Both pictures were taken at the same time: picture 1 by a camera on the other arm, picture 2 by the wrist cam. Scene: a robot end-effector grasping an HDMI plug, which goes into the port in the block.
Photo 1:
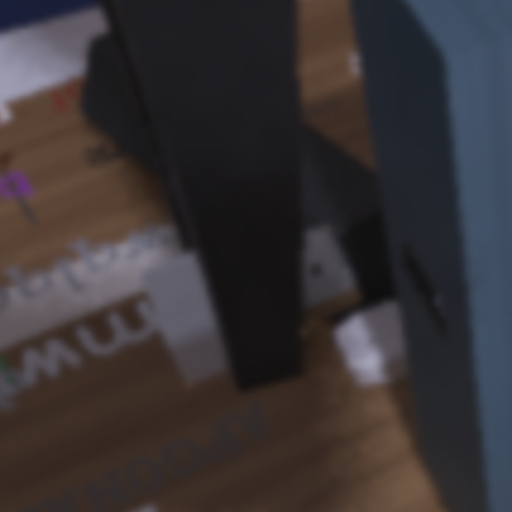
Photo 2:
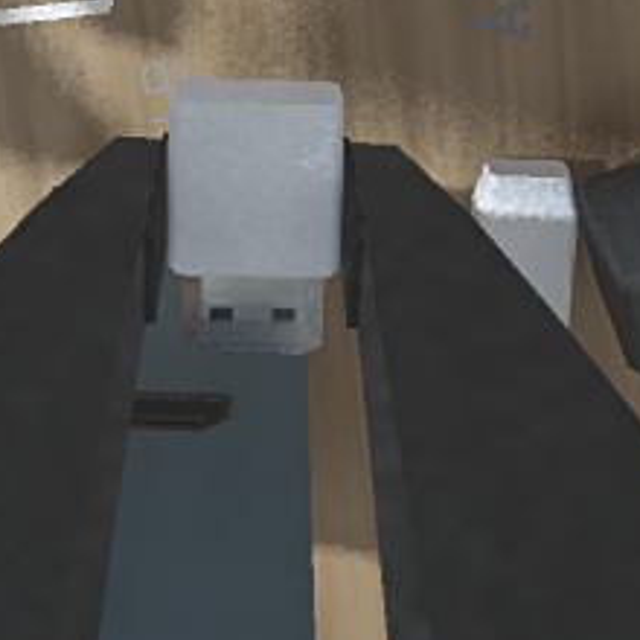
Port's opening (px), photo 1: [423, 286]
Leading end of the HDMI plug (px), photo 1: [342, 257]
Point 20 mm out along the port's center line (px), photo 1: [282, 331]
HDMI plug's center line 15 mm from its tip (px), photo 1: [241, 298]
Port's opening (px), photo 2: [150, 410]
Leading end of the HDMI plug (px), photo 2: [251, 344]
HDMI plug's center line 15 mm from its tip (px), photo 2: [254, 202]
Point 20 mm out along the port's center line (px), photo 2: [150, 233]
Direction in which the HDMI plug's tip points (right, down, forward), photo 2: [-0.02, 0.98, 0.21]
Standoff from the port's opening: 8 mm
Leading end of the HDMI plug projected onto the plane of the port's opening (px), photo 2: [249, 414]
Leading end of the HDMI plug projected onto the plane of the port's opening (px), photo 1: [397, 240]

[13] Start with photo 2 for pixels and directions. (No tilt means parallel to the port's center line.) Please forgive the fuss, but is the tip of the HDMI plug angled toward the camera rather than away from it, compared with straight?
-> Yes

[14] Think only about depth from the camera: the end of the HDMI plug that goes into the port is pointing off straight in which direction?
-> Toward the camera

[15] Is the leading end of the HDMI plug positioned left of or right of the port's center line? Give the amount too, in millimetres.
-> 10 mm right

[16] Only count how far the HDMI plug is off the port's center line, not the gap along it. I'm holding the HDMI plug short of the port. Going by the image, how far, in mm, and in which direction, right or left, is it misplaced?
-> 10 mm, right

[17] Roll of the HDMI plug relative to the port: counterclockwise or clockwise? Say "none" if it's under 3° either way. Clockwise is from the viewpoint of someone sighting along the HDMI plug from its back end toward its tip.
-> none
